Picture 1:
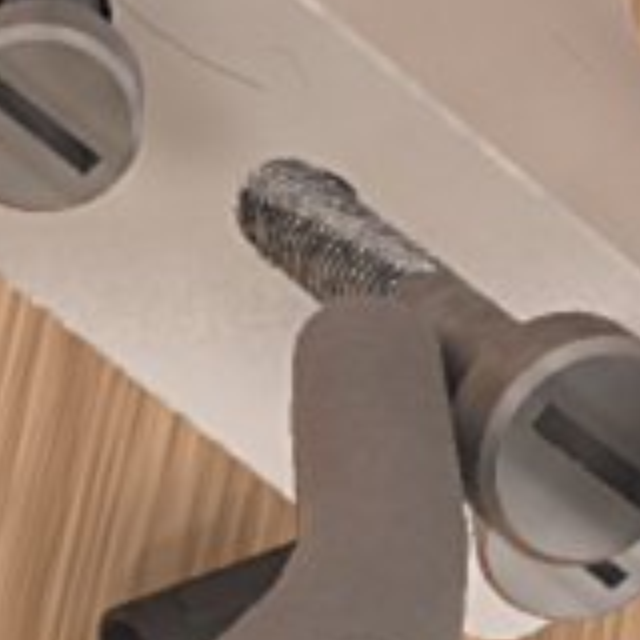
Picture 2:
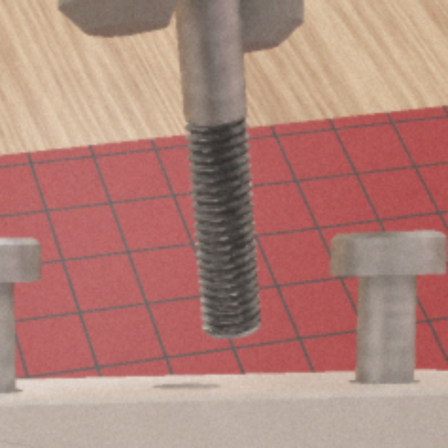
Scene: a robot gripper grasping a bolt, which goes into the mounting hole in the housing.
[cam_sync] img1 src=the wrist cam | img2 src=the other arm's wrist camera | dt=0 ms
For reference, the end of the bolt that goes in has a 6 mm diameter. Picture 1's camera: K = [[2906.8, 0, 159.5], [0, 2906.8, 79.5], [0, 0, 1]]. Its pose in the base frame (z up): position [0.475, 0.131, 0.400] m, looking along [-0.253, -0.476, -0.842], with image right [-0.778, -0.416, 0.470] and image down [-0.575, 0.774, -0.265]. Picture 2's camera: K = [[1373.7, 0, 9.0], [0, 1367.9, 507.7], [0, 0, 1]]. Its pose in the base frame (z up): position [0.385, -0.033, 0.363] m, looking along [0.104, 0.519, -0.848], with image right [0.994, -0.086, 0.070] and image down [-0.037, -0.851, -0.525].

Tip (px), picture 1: (279, 203)
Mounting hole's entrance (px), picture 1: (304, 221)
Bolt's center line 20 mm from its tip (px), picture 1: (417, 314)
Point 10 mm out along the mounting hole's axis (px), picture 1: (311, 299)
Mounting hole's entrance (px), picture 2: (187, 386)
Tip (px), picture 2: (232, 328)
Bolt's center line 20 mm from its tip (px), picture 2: (216, 130)
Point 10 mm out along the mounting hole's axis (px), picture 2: (188, 287)
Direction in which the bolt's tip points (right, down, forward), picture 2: [0.15, 0.86, 0.49]
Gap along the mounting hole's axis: 6 mm
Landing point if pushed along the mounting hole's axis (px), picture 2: (231, 386)
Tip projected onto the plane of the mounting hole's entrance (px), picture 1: (276, 160)
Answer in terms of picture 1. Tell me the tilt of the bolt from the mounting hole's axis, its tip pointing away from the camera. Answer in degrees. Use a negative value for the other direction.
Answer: +7
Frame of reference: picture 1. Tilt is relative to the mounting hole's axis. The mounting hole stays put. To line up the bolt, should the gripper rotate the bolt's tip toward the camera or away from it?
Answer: Rotate the tip 7° toward the camera.
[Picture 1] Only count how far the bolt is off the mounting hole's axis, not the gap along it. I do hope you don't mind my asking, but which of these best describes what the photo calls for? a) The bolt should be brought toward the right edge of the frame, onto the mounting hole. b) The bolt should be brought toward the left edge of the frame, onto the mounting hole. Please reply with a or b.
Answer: a
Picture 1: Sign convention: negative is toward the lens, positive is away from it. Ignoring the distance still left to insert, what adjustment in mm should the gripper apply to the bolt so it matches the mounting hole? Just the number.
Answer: 4
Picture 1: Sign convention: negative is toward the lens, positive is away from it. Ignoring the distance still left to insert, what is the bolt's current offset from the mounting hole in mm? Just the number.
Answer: -4
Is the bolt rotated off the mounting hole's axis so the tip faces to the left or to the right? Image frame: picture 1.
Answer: Left
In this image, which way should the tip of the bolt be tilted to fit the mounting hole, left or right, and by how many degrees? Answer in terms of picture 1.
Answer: Right, 20 degrees
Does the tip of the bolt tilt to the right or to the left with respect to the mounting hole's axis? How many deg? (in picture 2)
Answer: 5° right
